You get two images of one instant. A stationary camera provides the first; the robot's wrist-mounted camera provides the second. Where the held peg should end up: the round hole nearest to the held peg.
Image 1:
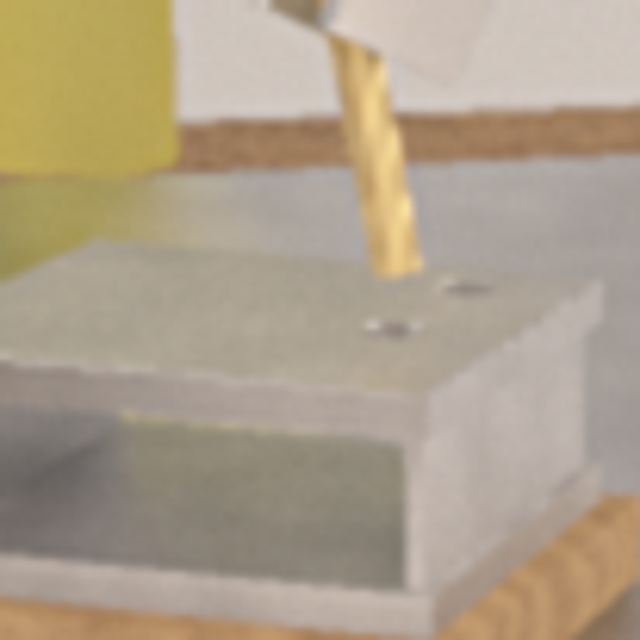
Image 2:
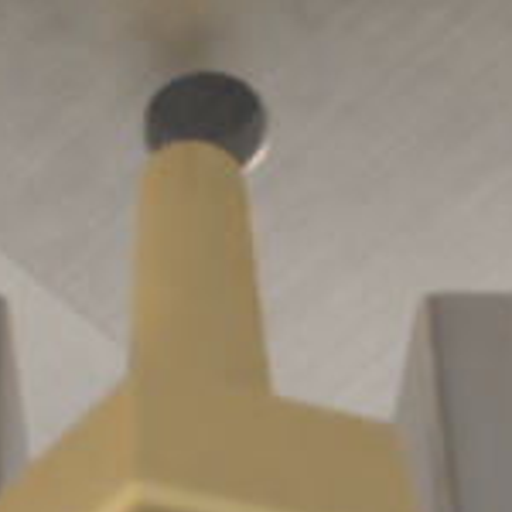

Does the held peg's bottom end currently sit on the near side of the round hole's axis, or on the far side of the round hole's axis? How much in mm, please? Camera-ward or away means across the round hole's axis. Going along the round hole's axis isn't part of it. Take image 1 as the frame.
1.3 mm to the near side

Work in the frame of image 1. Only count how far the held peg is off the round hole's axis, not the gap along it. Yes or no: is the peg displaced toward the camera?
Yes

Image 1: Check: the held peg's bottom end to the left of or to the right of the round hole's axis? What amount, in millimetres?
0.5 mm right

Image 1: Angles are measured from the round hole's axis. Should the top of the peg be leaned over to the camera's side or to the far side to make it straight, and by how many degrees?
To the far side, 5 degrees.

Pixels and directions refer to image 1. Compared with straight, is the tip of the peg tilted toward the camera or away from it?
The tip is tilted 5° away from the camera.
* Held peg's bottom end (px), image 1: (397, 268)
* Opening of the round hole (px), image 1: (395, 330)
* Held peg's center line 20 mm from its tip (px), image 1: (372, 141)
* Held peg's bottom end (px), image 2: (190, 193)
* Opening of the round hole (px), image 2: (206, 128)
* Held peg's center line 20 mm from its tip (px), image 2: (195, 303)
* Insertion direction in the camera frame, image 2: [0.00, -0.49, 0.87]
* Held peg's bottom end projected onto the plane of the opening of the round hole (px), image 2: (188, 127)
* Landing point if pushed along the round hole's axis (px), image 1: (398, 332)

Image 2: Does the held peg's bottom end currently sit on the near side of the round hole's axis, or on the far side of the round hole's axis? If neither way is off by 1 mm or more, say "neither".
neither

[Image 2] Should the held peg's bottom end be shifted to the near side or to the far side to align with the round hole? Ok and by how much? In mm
0.1 mm to the far side
